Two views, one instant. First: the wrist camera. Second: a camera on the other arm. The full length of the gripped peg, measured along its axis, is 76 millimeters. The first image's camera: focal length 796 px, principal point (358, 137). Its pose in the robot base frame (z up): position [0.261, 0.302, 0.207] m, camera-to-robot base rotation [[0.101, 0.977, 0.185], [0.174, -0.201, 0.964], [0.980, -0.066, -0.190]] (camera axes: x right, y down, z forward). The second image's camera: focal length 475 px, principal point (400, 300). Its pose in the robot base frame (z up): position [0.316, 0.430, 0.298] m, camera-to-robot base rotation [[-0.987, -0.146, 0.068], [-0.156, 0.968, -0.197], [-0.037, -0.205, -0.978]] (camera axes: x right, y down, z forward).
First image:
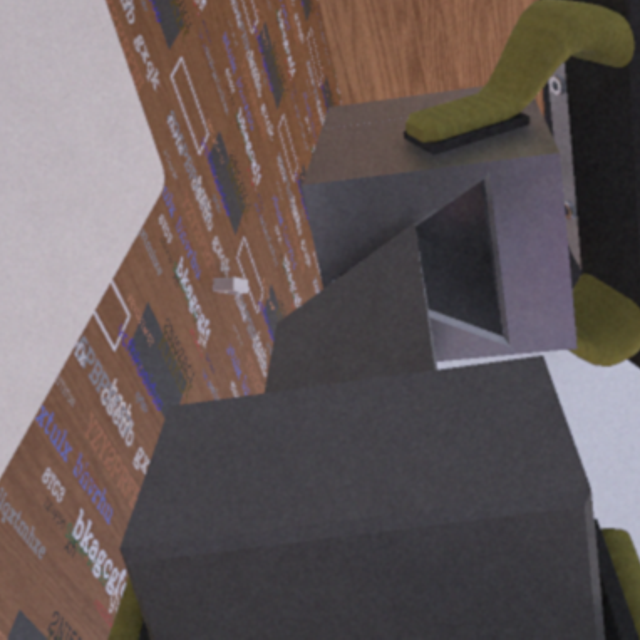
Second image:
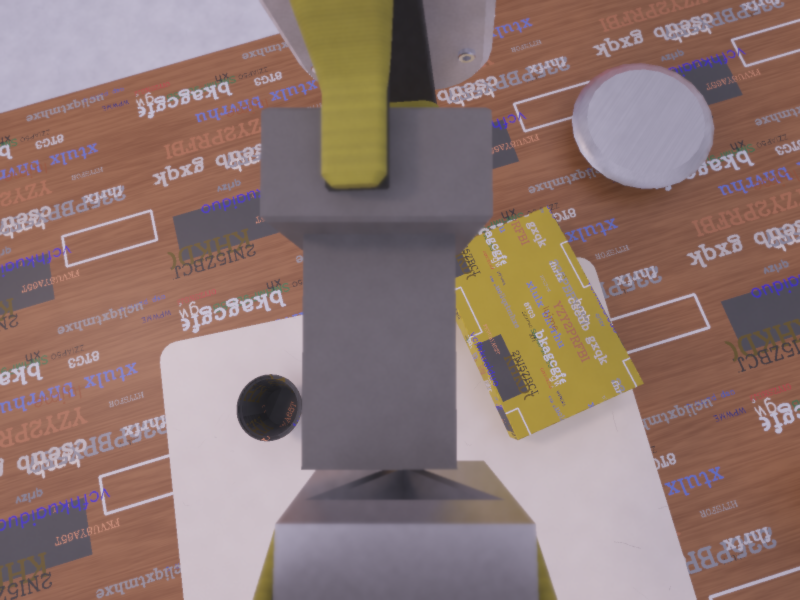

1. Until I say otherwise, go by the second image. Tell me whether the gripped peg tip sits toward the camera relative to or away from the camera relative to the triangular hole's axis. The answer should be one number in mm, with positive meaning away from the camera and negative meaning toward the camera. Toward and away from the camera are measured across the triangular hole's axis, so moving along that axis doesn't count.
+13.8

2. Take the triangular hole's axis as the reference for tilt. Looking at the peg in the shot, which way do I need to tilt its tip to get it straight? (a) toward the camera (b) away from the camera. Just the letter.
a

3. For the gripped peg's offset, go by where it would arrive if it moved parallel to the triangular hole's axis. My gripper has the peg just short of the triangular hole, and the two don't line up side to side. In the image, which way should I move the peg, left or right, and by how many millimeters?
Right, 5.2 mm

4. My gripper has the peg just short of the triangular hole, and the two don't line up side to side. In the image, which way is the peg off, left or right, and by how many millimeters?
Left, 5.2 mm

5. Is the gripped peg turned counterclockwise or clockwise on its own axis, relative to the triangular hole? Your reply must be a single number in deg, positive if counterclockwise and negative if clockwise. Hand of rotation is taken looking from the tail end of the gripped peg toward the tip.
0
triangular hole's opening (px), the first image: (442, 269)
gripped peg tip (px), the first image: (376, 308)
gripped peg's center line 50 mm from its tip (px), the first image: (382, 506)
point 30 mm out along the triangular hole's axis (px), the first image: (448, 363)
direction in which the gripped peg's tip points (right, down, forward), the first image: [0.01, -0.33, 0.94]
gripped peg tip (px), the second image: (380, 457)
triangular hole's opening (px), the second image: (404, 484)
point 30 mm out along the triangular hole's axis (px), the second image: (404, 342)
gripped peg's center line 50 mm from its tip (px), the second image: (380, 251)
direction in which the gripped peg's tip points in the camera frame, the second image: [0.00, 1.00, -0.05]
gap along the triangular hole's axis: 2.8 mm
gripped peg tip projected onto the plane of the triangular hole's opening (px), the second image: (380, 469)
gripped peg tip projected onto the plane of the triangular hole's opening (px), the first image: (377, 300)

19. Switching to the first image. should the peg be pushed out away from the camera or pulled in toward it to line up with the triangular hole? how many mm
pulled in toward the camera, 7.6 mm

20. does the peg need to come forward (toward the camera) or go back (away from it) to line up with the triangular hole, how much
forward, 7.6 mm
